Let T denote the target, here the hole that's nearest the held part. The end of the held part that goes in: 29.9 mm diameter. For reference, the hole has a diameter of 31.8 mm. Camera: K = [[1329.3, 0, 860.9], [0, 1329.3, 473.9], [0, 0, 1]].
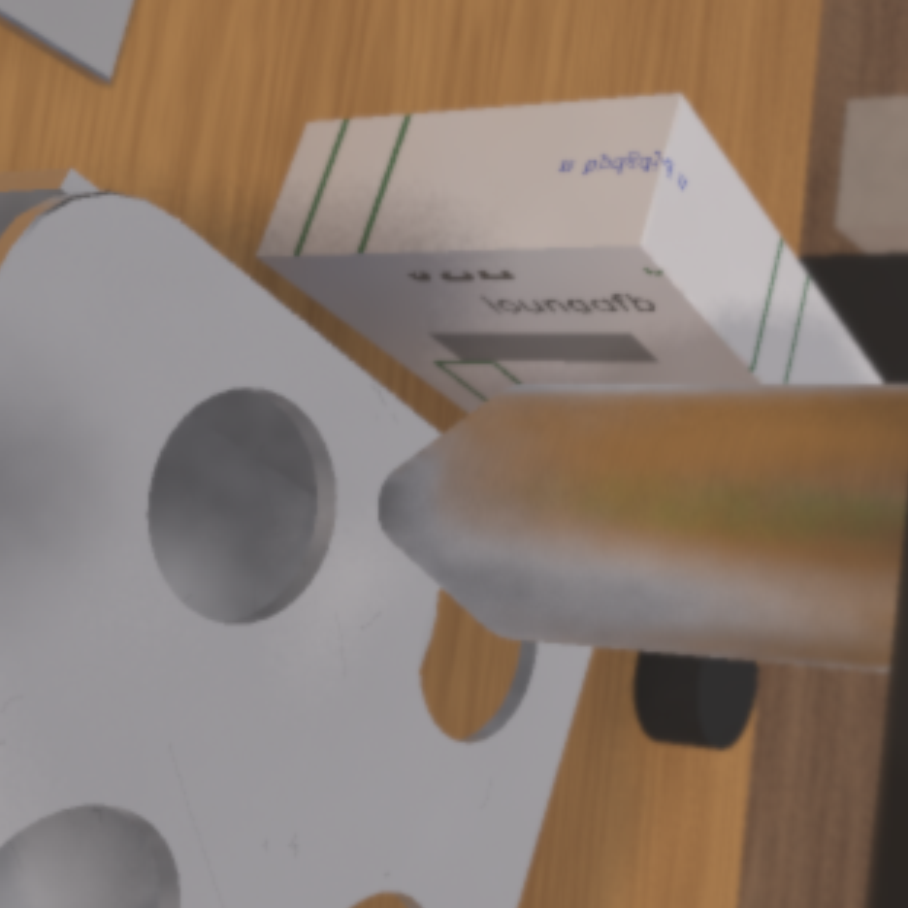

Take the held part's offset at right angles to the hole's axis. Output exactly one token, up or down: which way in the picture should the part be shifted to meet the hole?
down

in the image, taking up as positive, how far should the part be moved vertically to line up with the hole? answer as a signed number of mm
-1.2 mm

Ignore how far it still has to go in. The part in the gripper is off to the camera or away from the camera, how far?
To the camera, 5.8 mm.
